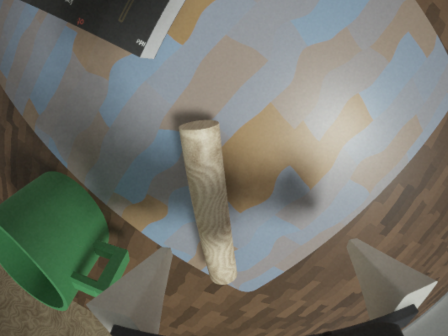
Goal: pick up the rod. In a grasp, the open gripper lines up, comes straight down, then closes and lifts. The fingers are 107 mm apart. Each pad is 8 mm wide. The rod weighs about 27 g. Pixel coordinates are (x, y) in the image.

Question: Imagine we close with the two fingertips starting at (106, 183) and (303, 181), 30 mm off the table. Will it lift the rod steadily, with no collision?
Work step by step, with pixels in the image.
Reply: Way in: clear.
Between the pads: nothing. They close 8 mm short of it.
Answer: No
